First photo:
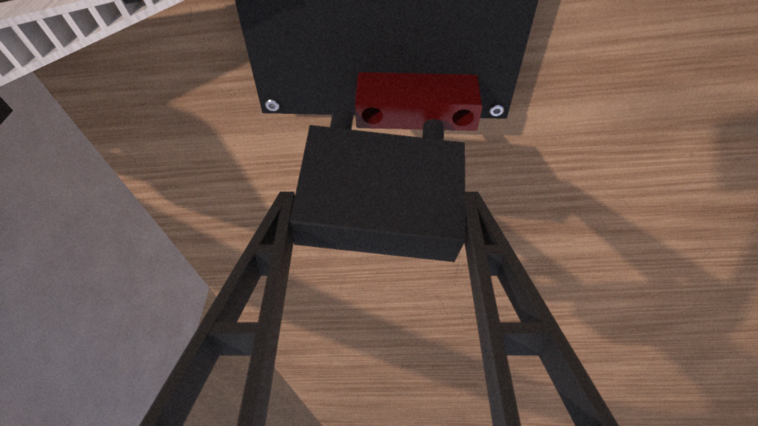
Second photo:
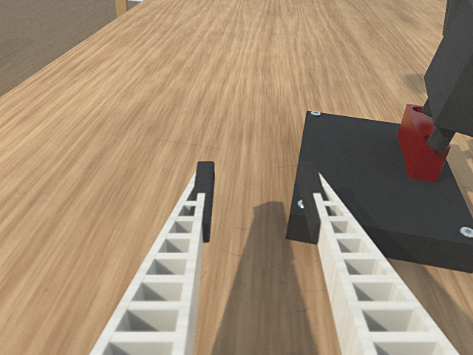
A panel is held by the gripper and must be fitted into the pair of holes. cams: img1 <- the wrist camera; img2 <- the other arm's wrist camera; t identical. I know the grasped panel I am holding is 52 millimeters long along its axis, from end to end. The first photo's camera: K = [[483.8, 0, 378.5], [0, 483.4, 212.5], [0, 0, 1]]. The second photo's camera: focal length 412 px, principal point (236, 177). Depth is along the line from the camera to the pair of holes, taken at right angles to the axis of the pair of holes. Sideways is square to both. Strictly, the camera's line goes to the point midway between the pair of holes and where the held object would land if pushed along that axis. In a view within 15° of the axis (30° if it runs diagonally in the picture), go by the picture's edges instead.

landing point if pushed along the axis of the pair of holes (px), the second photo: (430, 133)
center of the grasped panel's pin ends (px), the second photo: (432, 129)
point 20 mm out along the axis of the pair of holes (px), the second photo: (440, 83)
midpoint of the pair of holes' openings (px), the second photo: (426, 123)
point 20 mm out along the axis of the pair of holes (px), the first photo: (418, 154)
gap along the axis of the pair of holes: 2 mm
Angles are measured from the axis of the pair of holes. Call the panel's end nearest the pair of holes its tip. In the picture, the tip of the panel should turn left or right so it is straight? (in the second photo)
right
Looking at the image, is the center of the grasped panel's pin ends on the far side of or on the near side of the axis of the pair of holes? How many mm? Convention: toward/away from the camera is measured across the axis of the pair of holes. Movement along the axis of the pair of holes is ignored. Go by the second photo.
near side, 11 mm
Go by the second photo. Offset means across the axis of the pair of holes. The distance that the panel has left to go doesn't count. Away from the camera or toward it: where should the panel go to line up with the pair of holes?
Away from it
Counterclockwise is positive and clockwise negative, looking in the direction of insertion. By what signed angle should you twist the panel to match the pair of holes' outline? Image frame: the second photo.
+4.7°
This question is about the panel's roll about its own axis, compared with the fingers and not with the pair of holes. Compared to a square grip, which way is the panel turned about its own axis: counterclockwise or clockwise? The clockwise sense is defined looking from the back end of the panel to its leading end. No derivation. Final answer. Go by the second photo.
clockwise
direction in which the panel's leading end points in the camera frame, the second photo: [-0.18, 0.78, 0.60]
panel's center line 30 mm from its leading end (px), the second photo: (465, 67)
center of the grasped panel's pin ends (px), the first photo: (388, 120)
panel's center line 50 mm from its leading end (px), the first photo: (376, 237)
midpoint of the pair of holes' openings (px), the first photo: (417, 116)
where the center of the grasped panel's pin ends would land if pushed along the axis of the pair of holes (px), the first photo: (388, 116)
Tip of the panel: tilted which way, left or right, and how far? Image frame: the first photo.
3.1° to the right
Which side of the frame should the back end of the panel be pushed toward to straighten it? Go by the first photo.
Right
